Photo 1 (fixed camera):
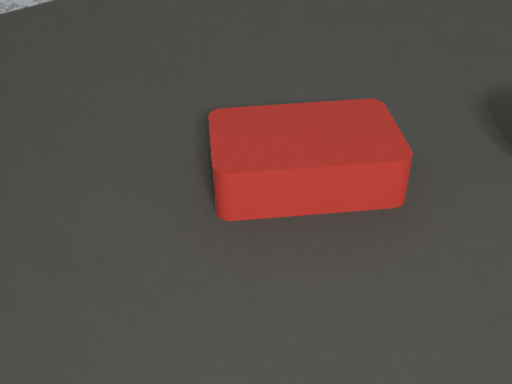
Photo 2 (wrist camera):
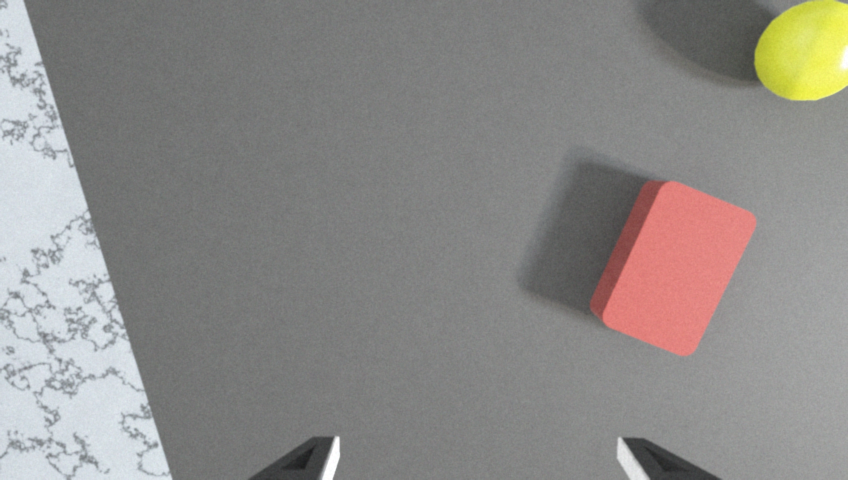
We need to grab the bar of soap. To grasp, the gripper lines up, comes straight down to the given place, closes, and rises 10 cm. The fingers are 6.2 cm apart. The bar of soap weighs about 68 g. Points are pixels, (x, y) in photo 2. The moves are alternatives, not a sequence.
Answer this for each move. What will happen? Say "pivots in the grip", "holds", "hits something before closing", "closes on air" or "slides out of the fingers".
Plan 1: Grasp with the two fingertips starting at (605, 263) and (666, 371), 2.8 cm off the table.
closes on air
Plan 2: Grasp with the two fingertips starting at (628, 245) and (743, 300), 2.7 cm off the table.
closes on air
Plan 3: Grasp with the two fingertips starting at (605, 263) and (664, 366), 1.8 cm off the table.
slides out of the fingers
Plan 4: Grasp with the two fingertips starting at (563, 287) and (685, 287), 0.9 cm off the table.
hits something before closing
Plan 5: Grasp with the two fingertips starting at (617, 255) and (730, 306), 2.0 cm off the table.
holds
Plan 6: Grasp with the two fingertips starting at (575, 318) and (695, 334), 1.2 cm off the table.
slides out of the fingers
